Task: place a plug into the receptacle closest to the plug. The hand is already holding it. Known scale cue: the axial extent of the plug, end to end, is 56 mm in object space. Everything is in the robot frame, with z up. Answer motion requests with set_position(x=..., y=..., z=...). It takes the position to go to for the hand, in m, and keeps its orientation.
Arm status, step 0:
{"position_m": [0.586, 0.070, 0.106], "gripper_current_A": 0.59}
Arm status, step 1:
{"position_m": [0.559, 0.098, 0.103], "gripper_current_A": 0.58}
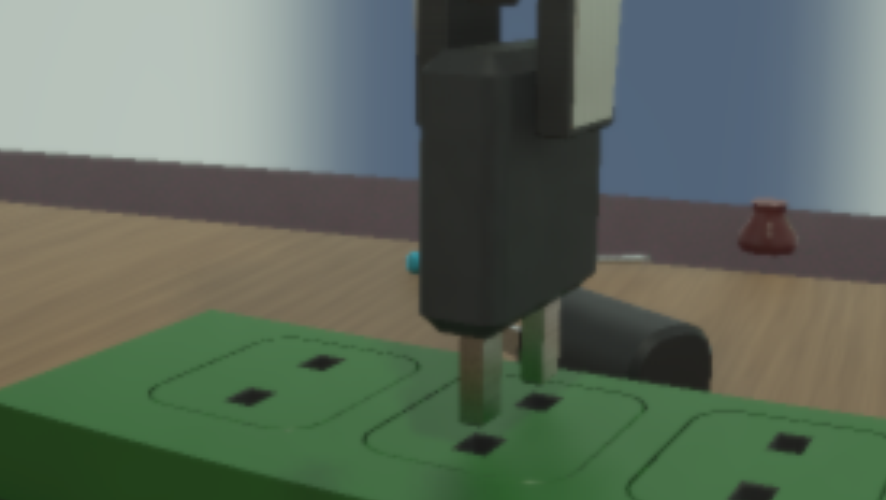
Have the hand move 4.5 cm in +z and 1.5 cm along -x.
set_position(x=0.544, y=0.098, z=0.148)
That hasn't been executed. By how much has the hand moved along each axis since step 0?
[-0.027, 0.028, -0.003]
